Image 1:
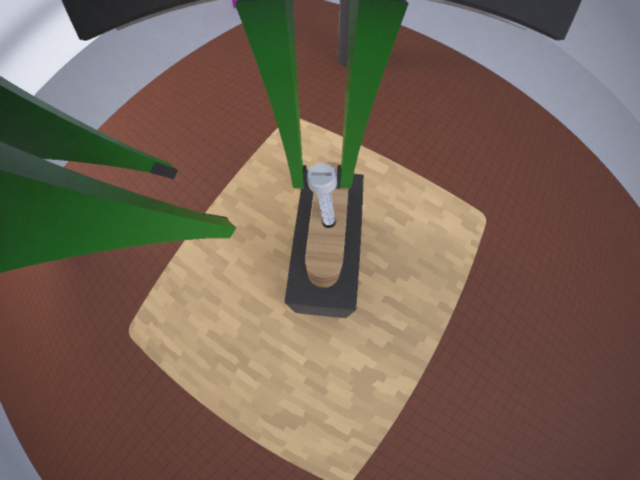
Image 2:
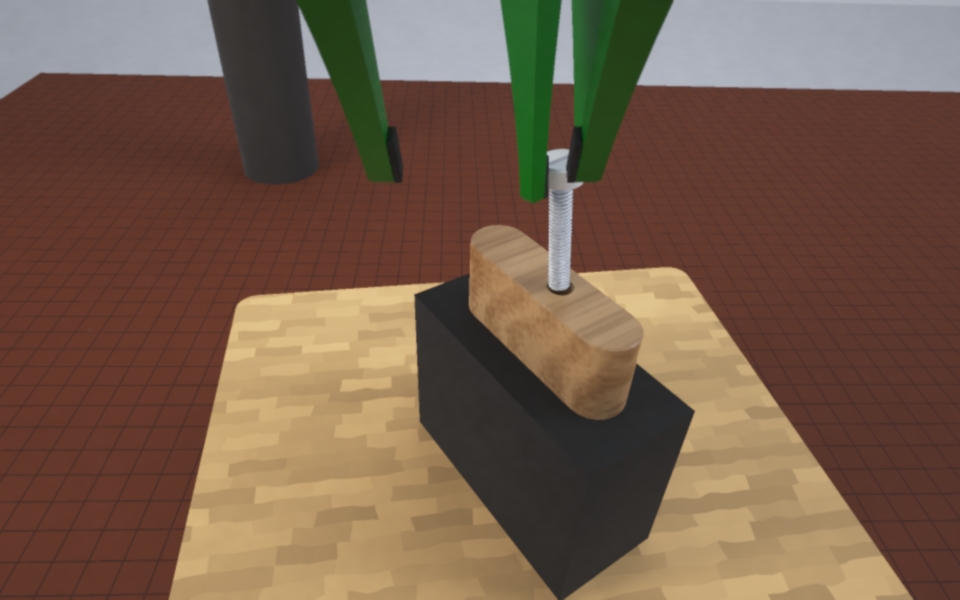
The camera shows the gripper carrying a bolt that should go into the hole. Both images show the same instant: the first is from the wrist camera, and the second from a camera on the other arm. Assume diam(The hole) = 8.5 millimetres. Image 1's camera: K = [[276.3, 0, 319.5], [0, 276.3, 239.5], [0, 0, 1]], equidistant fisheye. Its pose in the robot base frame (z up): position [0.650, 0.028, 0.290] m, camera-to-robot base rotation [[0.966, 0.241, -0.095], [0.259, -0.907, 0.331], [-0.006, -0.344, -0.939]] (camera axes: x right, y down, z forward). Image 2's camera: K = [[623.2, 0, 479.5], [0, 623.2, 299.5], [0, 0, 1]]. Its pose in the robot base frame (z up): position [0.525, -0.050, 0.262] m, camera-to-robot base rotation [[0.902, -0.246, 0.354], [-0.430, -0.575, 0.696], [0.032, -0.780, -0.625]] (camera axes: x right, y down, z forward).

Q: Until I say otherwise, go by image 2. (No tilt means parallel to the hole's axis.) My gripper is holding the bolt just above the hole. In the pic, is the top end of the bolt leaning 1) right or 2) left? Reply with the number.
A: 2
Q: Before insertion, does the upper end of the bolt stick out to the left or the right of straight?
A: left
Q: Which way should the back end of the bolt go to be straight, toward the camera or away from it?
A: Away from the camera, by 3°.
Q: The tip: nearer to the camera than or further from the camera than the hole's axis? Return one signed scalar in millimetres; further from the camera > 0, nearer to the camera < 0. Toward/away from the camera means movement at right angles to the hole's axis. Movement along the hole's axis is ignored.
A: 1
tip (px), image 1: (328, 219)
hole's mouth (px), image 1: (328, 221)
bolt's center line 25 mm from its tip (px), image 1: (325, 200)
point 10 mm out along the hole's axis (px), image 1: (328, 215)
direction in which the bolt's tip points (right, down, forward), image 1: [0.10, 0.38, 0.92]
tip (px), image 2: (559, 284)
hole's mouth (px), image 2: (560, 286)
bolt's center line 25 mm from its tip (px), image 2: (560, 228)
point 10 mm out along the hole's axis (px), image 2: (563, 264)
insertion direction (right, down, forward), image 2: [-0.03, 0.78, 0.62]
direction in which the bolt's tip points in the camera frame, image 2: [0.07, 0.76, 0.65]
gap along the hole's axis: 1 mm
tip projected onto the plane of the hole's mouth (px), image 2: (558, 285)
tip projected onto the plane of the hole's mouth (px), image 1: (328, 220)
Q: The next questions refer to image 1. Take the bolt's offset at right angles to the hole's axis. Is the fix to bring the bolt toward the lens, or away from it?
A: Toward the lens, 1 mm.
